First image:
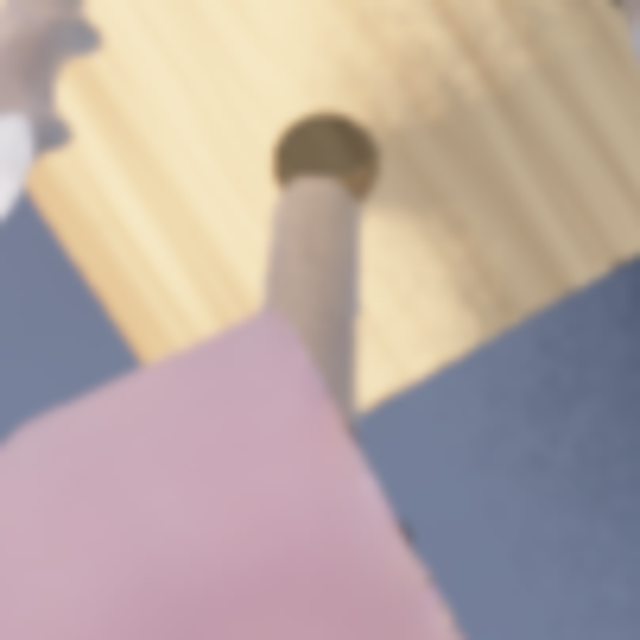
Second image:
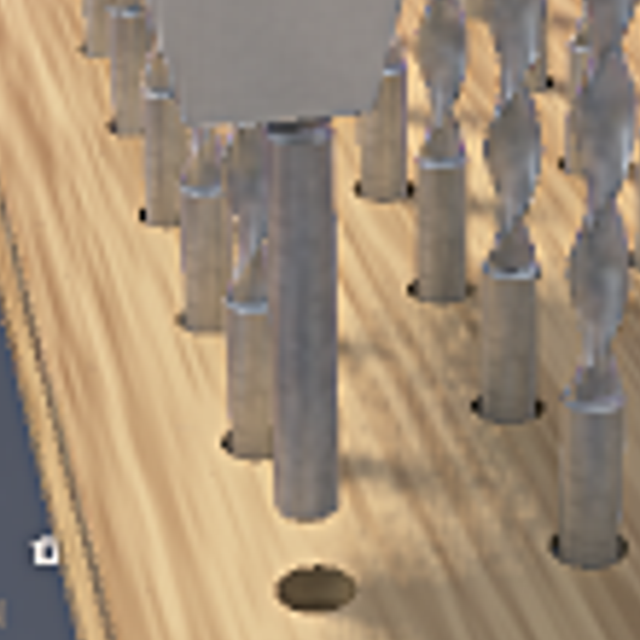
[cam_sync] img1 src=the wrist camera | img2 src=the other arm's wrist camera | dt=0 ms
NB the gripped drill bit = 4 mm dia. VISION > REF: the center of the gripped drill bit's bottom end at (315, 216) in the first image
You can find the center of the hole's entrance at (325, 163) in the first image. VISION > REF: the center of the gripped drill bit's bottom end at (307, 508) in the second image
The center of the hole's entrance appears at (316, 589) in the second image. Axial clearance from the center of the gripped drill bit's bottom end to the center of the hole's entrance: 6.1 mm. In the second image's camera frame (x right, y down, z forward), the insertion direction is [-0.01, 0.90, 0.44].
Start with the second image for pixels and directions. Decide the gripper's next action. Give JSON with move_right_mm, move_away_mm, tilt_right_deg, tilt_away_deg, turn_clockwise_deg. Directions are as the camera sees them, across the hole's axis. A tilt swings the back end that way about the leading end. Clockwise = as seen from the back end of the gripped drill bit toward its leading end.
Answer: {"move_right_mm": 0.4, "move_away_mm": 0.1, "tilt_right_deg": 0, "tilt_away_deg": 0, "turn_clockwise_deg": 0}
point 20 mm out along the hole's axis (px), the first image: (316, 338)
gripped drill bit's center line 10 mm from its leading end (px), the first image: (310, 304)
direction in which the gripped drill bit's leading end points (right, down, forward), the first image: [0.00, -0.18, 0.98]
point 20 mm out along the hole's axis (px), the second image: (309, 306)
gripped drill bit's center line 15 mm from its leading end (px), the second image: (302, 291)
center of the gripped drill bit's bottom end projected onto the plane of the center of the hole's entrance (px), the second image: (309, 590)
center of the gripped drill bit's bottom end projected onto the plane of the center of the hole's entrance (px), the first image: (318, 168)
